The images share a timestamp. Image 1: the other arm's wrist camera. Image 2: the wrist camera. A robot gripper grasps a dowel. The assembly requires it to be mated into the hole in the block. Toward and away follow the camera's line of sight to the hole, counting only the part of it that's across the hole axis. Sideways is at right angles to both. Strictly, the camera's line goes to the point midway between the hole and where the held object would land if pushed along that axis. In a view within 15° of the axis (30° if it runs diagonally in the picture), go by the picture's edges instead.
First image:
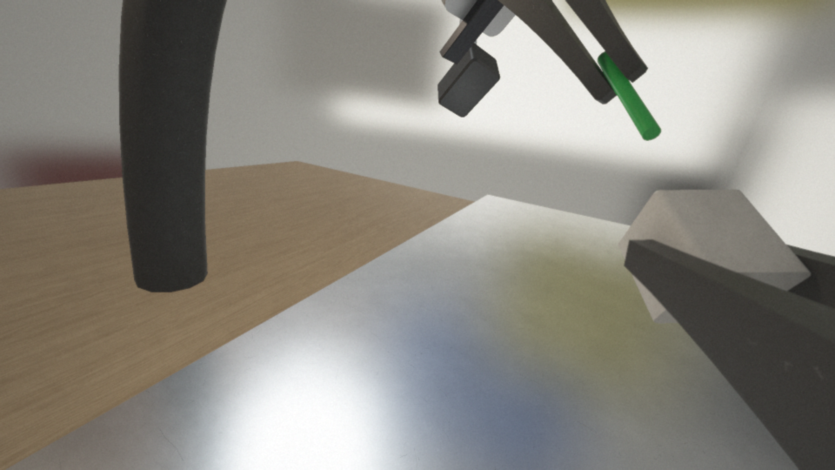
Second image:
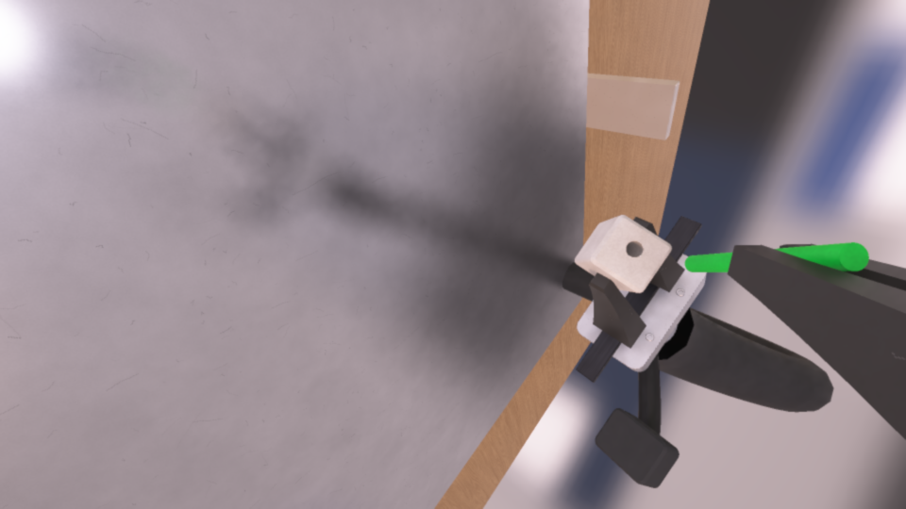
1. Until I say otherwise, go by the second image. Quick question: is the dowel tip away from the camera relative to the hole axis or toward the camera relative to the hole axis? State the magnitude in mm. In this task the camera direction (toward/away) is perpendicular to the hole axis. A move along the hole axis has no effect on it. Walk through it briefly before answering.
The second image: tip at (693, 264), hole at (634, 249)
The first image: tip at (651, 133), hole at (678, 217)
Let g be the gap along the axis, d the offset away from the second image's camera, and s the offset downward in the second image
s ≈ 7.2 mm
In the second image it looks 17.3 mm out along the axis: 0.37 g + 0.93 d - 0.05 s = 17.3
In the first image it looks 28.9 mm out along the axis: 0.84 g + 0.06 d + 0.53 s = 28.9
Solving: g = 29.3 mm, d = 7.3 mm
Answer: away, 7.3 mm
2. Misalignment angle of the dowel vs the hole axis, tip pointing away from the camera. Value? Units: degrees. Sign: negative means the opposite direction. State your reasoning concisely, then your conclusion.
If it were straight, the dowel would be seen about 28° from end-on
It's seen about 30° from end-on
Its back end leans 30 - 28 = 2° away from the camera, so its tip points toward the camera
Answer: -2
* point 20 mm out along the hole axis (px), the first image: (651, 174)
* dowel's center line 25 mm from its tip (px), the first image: (626, 94)
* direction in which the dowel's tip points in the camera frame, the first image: [-0.03, 0.79, -0.62]
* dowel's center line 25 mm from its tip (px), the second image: (746, 261)
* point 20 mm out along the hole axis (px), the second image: (656, 246)
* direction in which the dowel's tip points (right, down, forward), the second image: [0.03, 0.05, 1.00]
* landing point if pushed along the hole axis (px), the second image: (654, 264)
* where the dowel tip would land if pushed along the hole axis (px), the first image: (695, 193)
